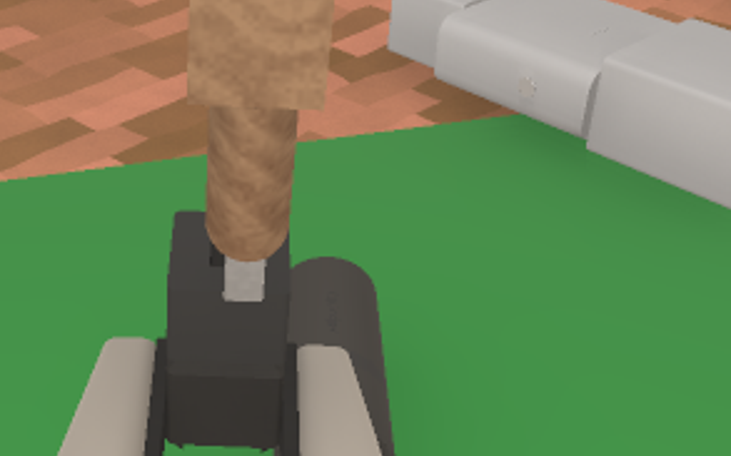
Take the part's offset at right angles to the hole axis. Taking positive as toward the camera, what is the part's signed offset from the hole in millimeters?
+6.5 mm

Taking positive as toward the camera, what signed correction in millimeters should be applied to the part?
-6.5 mm

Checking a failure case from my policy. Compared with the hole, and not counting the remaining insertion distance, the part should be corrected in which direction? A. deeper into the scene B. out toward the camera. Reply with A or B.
A

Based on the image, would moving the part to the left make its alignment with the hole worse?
No
